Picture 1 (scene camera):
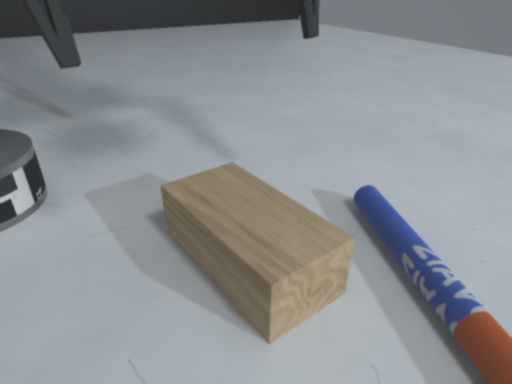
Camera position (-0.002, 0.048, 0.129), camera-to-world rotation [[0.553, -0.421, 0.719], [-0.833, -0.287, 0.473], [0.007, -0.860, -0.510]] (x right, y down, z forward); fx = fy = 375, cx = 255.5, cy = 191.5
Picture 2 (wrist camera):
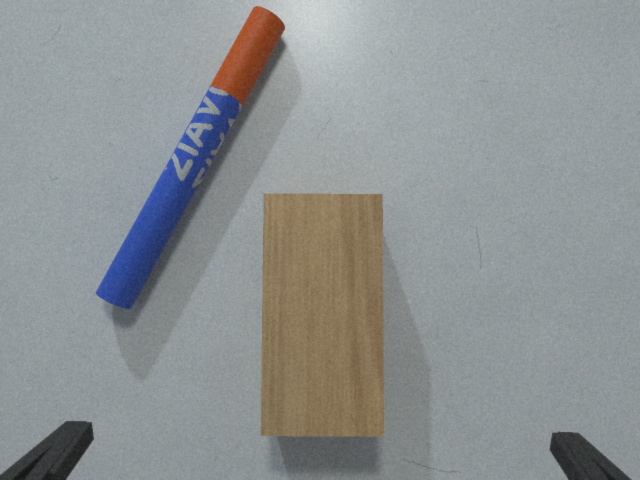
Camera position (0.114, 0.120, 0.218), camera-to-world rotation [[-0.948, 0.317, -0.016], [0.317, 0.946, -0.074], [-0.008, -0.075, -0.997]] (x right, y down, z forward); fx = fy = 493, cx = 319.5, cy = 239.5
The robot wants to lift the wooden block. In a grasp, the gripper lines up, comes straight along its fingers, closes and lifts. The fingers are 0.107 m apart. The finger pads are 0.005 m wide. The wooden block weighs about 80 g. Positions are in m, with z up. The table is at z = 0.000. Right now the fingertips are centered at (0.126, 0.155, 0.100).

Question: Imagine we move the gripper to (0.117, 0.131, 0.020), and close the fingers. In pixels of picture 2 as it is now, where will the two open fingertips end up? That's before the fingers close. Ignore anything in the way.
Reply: (192, 301) and (460, 307)

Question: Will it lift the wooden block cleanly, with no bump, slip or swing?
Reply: Yes

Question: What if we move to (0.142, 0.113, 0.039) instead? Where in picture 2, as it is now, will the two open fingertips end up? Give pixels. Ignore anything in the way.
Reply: (98, 280) and (392, 286)

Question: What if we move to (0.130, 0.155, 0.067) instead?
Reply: (133, 399) and (487, 407)
